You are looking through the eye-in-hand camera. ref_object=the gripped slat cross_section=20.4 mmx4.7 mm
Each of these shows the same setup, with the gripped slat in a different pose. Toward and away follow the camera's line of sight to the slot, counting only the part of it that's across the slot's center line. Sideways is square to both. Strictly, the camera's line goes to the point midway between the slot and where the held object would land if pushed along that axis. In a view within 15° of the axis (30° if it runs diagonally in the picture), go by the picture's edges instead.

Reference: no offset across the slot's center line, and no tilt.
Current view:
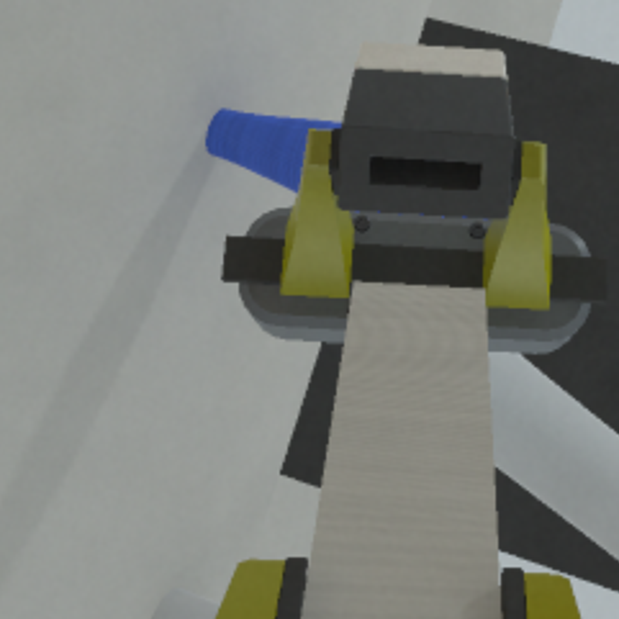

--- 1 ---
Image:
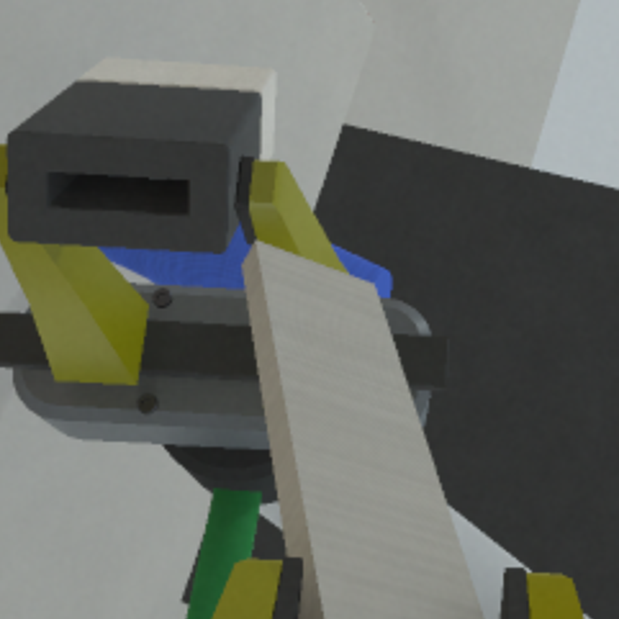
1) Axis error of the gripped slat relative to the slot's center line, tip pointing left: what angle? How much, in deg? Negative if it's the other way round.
16

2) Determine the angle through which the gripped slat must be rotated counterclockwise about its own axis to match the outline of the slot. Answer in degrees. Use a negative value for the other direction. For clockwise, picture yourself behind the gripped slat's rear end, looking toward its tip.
25

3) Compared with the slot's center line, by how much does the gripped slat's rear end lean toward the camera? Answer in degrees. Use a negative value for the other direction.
-3
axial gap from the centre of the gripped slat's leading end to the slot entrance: 3.0 mm

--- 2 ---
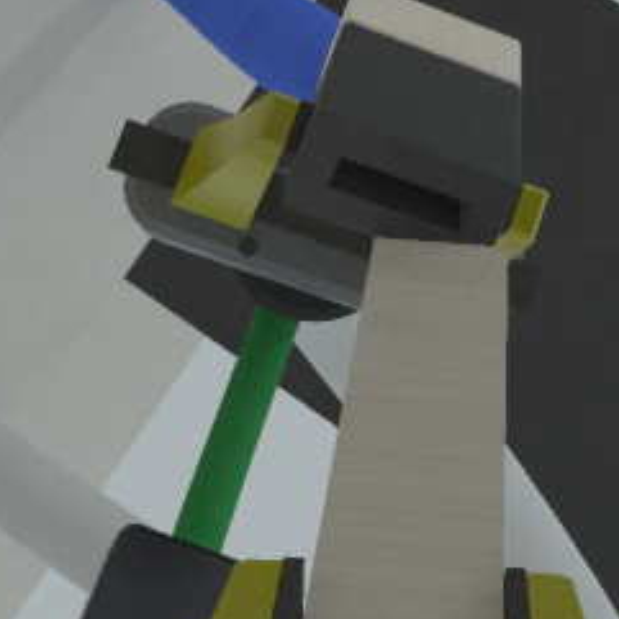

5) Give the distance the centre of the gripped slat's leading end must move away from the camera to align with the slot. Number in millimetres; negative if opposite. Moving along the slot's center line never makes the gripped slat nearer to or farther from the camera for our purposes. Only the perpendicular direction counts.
-7.4

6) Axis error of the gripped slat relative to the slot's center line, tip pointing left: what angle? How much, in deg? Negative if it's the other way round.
0

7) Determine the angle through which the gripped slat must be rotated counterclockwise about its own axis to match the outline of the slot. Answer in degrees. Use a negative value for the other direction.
-18

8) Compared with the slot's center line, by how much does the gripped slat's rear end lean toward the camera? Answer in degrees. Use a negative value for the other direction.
0
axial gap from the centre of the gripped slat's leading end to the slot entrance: 3.4 mm
